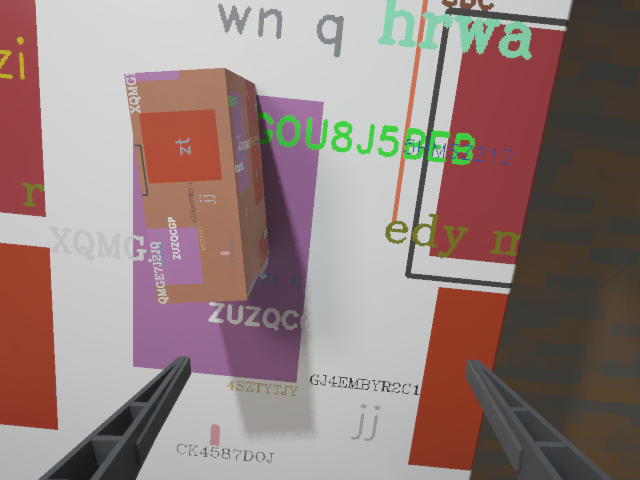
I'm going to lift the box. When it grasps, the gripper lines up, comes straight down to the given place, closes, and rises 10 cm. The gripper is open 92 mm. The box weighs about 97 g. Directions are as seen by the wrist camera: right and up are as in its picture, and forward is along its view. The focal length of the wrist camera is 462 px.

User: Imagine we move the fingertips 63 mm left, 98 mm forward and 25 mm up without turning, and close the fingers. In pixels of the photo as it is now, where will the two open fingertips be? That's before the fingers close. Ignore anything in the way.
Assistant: (125, 271) and (293, 272)

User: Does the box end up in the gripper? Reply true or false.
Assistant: true

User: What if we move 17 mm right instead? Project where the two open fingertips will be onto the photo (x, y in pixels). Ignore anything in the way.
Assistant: (241, 365) and (517, 368)

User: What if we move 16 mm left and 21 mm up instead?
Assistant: (142, 303) and (416, 306)
